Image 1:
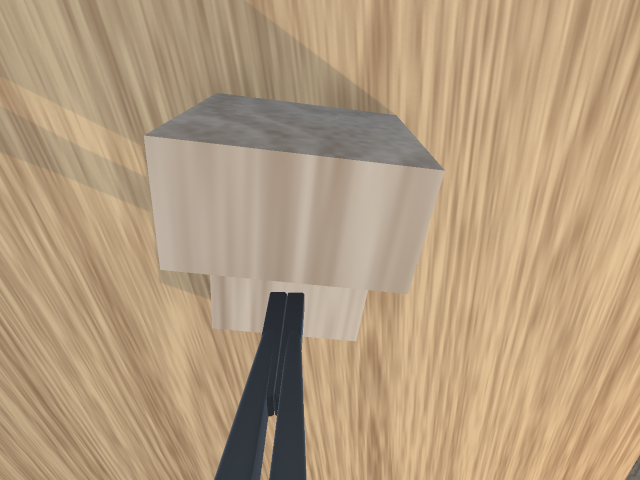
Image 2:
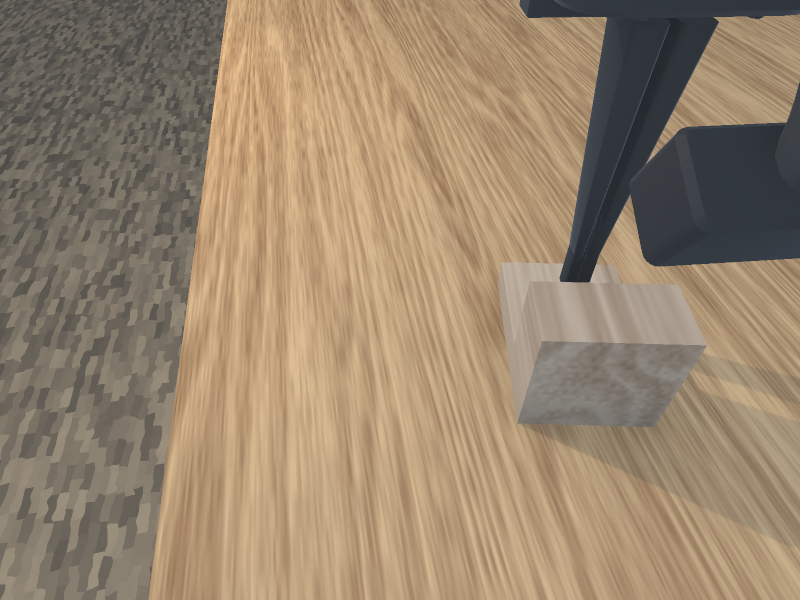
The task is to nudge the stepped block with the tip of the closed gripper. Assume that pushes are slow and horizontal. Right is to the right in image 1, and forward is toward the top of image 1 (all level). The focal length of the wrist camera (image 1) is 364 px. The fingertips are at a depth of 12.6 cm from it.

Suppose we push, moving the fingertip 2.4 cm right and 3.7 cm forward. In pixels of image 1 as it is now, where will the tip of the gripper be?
(361, 202)

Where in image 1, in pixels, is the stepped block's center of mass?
(295, 215)

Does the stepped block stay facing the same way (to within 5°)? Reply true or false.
false
